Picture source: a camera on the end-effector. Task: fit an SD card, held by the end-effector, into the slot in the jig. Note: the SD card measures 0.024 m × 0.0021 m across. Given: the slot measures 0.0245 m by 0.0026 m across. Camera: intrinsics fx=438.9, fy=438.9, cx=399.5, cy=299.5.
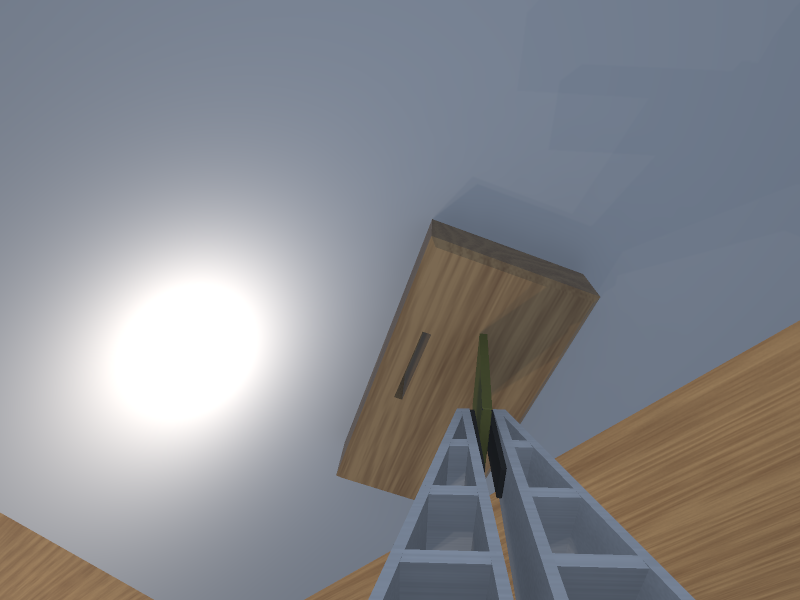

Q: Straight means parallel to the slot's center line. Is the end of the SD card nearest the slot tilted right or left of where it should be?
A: right

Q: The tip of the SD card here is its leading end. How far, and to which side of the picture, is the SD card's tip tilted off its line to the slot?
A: 4° to the right

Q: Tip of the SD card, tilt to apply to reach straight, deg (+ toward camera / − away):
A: 2°

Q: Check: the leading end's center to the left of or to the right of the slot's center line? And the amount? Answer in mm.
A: Right, 19.2 mm

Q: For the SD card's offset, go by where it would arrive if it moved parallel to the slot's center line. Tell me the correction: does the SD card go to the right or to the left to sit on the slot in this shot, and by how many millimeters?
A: To the left, 19.2 millimeters

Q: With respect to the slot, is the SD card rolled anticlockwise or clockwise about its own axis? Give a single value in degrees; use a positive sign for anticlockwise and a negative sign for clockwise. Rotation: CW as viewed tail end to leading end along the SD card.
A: 19

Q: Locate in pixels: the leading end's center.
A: (479, 370)

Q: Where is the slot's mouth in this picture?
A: (411, 367)

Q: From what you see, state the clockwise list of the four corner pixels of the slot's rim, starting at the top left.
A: (422, 331), (431, 334), (402, 399), (393, 397)

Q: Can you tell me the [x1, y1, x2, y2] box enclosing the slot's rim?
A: [393, 331, 431, 399]

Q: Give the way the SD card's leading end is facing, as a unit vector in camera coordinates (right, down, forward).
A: [0.15, -0.42, 0.90]

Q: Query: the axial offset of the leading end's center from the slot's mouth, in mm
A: 0.5 mm

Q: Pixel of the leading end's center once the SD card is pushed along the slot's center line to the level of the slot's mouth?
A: (479, 369)
